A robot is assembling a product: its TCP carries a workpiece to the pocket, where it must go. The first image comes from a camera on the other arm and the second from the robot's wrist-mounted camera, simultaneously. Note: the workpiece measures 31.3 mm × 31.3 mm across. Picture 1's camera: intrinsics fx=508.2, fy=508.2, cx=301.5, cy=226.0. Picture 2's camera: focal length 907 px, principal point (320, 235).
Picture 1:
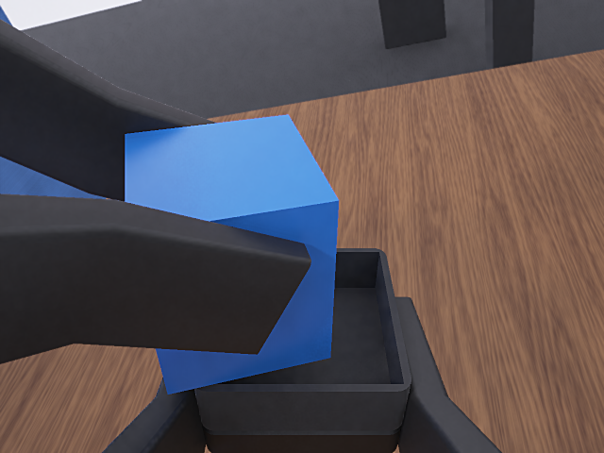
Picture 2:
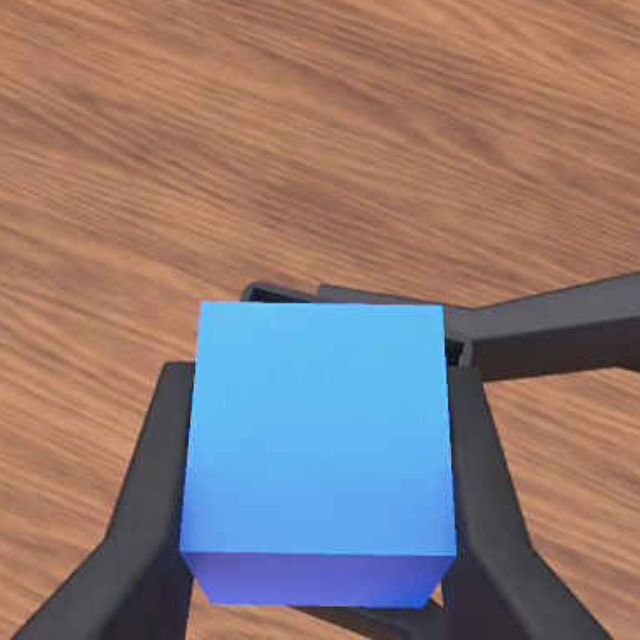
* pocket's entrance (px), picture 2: (327, 415)
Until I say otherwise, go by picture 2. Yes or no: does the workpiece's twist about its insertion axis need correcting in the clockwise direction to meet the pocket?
Yes
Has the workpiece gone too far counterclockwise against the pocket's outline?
Yes
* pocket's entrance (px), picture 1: (302, 309)
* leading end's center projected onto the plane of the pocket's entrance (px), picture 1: (238, 317)
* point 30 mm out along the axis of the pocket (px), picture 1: (302, 193)
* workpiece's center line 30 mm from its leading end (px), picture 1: (225, 199)
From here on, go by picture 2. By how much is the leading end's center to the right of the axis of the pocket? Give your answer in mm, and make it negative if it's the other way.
-1
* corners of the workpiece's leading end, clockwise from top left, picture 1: (159, 280), (290, 257), (330, 357), (167, 394)
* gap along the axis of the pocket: 0 mm
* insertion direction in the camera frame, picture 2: [-0.01, 0.51, 0.86]
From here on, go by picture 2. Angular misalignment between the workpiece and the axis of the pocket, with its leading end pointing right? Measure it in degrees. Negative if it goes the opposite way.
0
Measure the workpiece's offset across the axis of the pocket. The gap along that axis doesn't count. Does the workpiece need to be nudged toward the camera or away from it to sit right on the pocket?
Away from it
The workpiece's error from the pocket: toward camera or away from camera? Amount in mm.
Toward camera, 14 mm.
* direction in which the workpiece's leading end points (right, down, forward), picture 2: [-0.01, 0.51, 0.86]
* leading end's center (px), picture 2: (318, 499)
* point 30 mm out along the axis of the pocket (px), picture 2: (330, 341)
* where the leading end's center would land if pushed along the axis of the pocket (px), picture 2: (318, 499)
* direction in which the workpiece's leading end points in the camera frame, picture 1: [0.00, 0.80, 0.61]
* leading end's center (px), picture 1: (238, 316)
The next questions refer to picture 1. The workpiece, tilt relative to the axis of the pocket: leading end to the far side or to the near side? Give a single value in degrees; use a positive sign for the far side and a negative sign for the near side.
0
